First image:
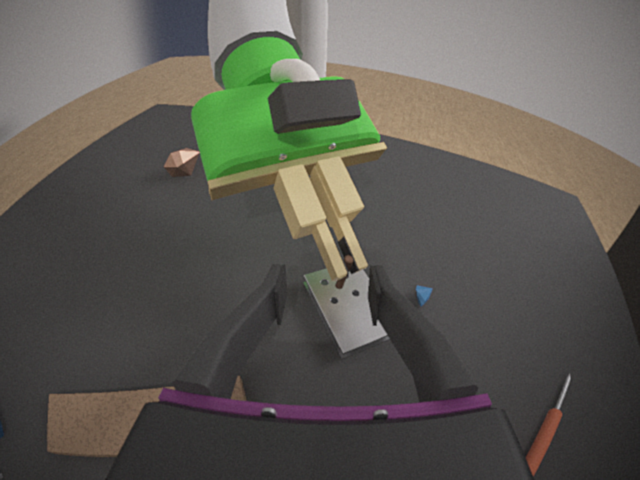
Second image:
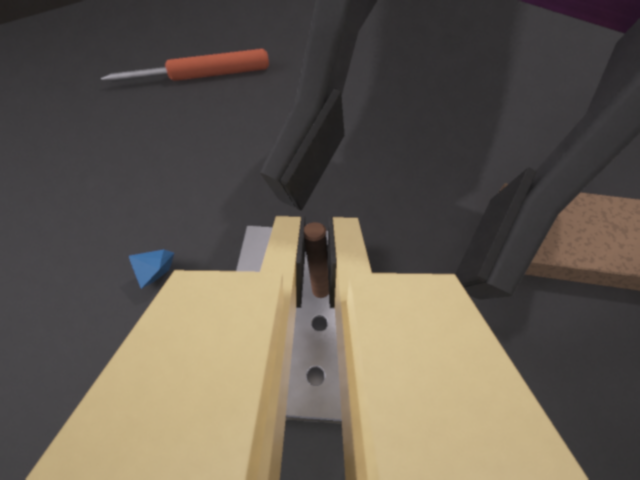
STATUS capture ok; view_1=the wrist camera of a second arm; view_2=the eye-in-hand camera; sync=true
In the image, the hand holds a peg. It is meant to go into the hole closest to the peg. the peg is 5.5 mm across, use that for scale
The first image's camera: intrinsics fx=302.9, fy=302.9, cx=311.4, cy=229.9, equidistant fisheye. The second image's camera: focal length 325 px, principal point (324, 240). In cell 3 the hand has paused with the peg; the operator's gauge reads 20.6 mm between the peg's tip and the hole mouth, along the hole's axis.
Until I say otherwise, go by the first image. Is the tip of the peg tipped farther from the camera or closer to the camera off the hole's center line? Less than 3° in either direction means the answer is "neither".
neither
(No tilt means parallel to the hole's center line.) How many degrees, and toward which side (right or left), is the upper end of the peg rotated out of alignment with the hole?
5° to the right
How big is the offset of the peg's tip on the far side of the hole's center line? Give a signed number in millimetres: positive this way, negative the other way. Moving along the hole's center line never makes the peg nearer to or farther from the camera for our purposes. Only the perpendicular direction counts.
-2
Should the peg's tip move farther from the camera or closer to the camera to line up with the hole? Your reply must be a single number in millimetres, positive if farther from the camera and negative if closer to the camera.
2
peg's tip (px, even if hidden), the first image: (339, 286)
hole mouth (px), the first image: (334, 300)
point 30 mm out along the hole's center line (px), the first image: (339, 274)
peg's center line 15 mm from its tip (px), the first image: (343, 272)
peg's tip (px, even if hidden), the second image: (321, 290)
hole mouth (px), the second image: (319, 322)
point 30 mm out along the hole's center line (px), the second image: (320, 285)
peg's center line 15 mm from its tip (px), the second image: (318, 263)
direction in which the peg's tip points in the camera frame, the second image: [0.05, 0.61, 0.79]
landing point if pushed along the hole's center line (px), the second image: (320, 315)
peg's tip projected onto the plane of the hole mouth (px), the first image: (335, 303)
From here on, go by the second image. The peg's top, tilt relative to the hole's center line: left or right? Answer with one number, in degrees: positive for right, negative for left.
-4
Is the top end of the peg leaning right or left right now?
Left
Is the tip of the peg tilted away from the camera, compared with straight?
No
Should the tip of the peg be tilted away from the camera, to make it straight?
Yes
